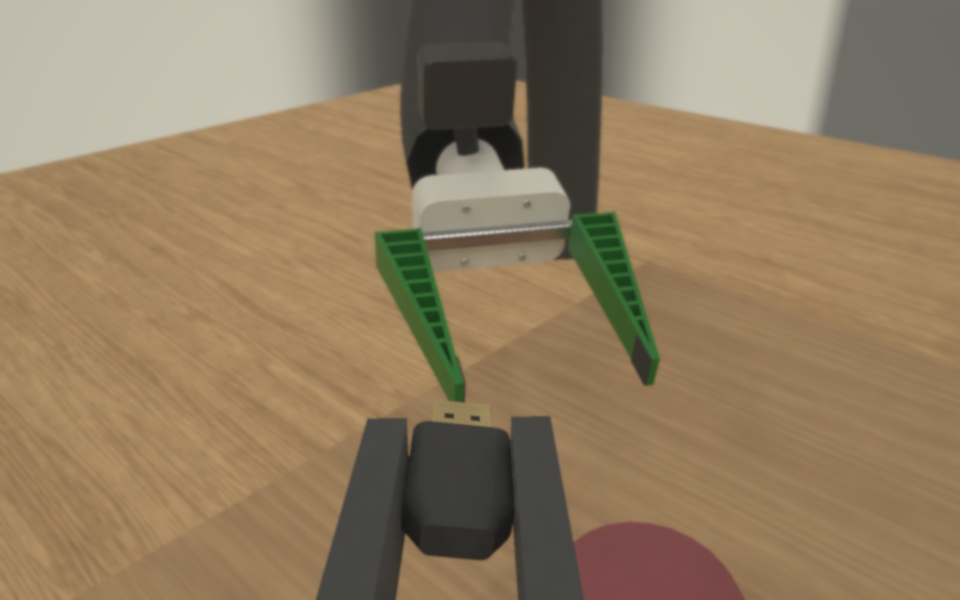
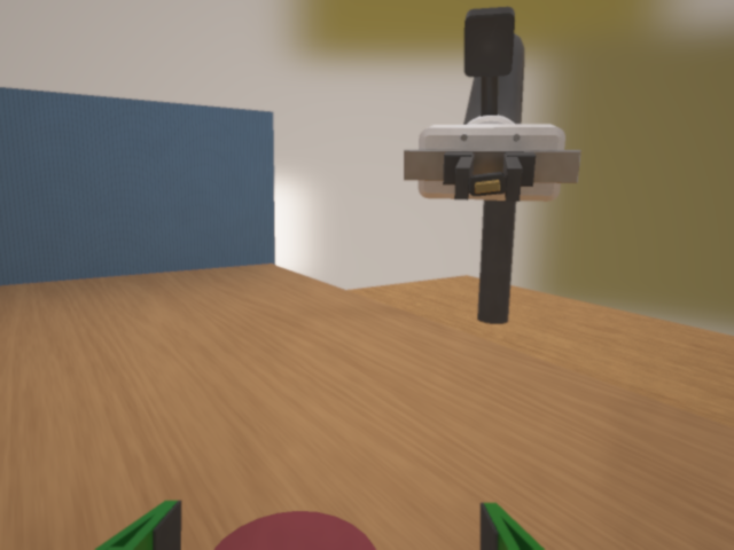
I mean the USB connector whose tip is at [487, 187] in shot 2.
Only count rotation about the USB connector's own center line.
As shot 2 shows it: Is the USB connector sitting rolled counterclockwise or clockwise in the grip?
Counterclockwise
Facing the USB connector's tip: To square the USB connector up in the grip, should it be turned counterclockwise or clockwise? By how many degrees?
Clockwise, 7.7 degrees
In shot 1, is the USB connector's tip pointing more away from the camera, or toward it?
Away
